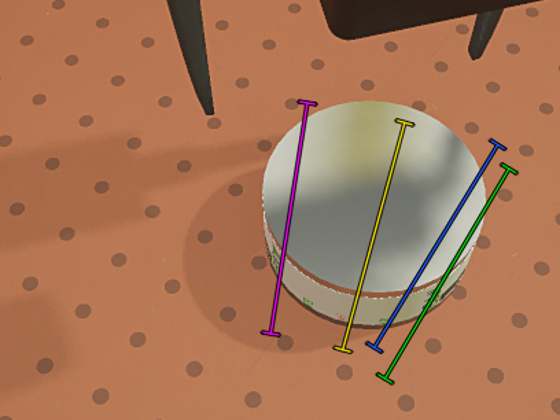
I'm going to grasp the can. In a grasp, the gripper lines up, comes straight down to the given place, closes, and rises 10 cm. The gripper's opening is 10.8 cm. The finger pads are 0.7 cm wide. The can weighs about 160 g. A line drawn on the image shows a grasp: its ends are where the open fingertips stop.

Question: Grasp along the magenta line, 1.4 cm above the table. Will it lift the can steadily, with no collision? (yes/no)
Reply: no
